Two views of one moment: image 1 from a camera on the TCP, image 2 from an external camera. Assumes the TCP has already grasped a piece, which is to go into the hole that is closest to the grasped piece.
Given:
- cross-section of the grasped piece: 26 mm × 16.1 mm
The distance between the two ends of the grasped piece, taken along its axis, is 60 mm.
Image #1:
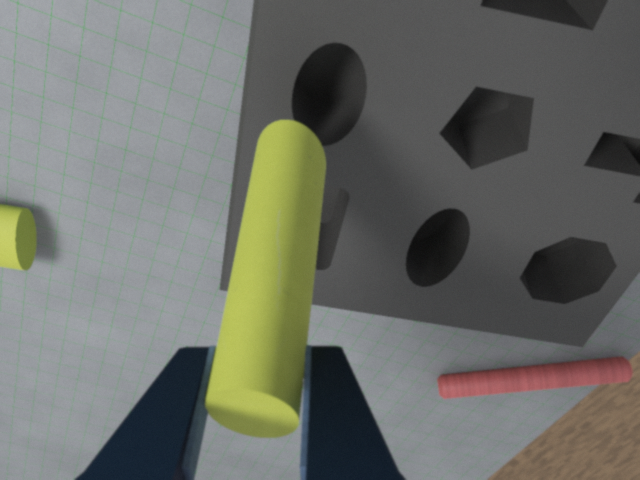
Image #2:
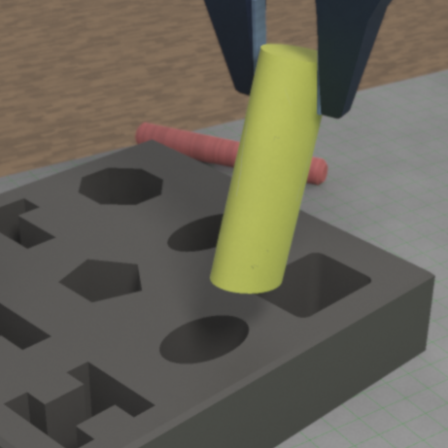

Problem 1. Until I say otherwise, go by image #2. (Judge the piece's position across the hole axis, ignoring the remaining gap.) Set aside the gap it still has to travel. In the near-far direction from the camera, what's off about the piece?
It's too far from the camera.
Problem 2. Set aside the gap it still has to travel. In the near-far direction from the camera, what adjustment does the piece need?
Move it nearer the camera.
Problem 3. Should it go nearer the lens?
Yes
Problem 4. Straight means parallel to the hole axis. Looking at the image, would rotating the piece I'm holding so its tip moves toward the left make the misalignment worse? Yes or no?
Yes
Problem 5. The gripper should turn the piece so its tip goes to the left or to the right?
So the tip goes to the right.
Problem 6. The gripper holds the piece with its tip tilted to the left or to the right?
The tip is tilted to the left.
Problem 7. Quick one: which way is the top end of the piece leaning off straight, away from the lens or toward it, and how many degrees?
Away from the lens, 11°
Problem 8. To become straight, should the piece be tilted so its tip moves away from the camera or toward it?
It should be tilted so its tip moves away from the camera.
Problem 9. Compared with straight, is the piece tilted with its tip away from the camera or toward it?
It's tilted with its tip toward the camera.
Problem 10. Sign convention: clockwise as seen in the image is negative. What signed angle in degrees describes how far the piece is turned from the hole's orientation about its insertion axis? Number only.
13
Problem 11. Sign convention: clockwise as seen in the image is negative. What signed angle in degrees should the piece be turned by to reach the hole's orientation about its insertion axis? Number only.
-13
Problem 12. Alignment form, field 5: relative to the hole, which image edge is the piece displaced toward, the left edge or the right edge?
Right edge
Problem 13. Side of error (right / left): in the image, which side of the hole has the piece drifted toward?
Right
